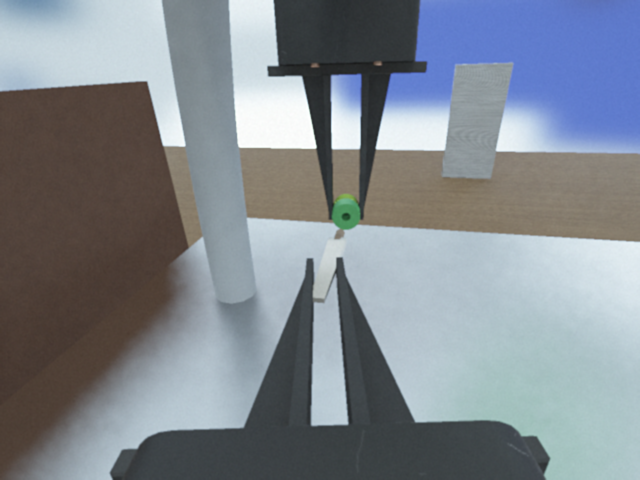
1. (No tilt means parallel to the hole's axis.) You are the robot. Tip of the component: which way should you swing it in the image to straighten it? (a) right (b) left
b

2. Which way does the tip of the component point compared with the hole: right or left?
Right

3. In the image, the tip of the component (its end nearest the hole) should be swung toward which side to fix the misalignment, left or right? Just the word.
left

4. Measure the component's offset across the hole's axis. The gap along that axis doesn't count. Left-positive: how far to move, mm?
-3.3 mm

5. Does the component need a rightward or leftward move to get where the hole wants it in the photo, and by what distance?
Rightward, 3.3 mm

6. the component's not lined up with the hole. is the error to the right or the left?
to the left
